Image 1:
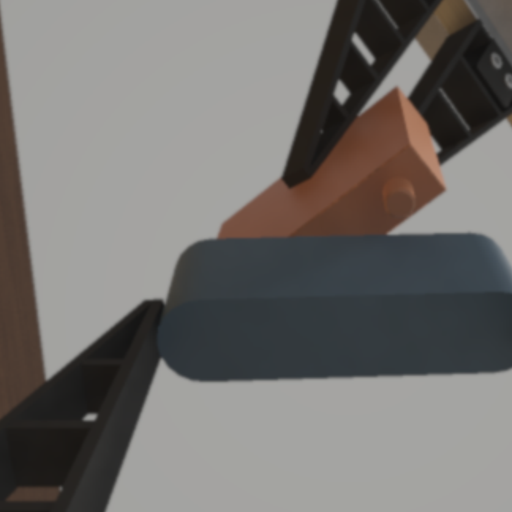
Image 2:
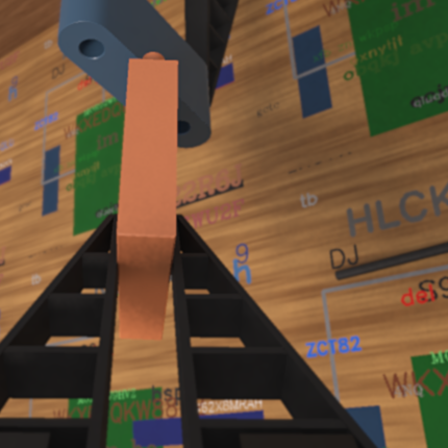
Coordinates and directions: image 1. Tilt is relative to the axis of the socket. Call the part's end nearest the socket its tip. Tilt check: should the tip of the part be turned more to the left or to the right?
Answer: right
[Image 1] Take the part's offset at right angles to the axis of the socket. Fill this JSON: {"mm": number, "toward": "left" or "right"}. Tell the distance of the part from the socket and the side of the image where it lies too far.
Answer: {"mm": 6.5, "toward": "left"}
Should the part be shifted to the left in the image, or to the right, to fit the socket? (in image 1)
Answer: It should be shifted to the right.
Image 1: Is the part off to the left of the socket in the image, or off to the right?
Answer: It's off to the left.
